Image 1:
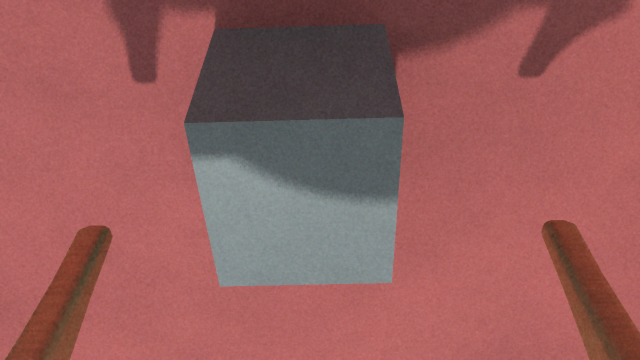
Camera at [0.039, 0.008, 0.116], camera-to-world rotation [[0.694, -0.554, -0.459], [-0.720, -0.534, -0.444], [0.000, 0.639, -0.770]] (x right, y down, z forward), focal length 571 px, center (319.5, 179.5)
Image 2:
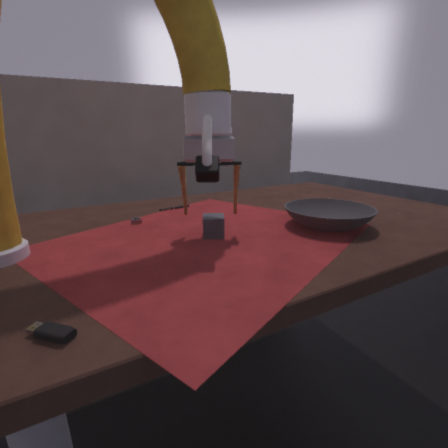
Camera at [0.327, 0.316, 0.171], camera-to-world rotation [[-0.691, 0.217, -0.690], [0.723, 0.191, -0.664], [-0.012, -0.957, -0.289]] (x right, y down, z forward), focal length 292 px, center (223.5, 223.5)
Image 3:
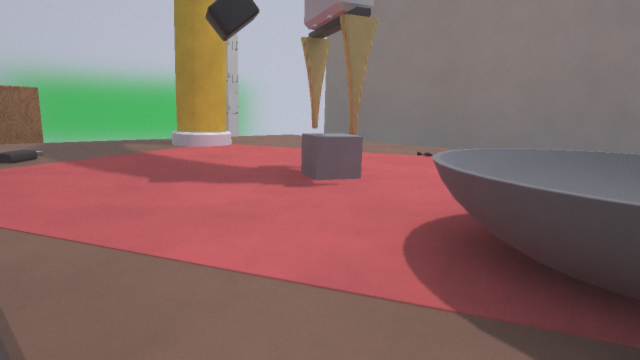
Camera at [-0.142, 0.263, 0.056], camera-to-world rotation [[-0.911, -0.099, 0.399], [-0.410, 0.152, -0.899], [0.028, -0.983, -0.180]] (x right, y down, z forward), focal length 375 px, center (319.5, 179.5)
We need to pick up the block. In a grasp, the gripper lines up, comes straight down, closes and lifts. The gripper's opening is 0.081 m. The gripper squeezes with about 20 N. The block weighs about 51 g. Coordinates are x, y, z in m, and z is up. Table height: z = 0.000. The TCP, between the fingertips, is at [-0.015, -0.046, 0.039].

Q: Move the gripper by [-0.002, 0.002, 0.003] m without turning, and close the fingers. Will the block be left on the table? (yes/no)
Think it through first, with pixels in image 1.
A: Open fingertips: [92, 245] and [534, 240]
Their height above the table: 0.043 m
Way in: clear.
Between the pads: nothing. They close 0.007 m short of it.
Answer: yes

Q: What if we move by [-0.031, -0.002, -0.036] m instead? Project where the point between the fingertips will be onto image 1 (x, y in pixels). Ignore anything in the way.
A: [248, 200]

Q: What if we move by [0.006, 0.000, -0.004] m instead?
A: [349, 196]

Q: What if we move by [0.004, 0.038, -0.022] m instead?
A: [195, 35]

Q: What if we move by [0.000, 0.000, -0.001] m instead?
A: [326, 226]
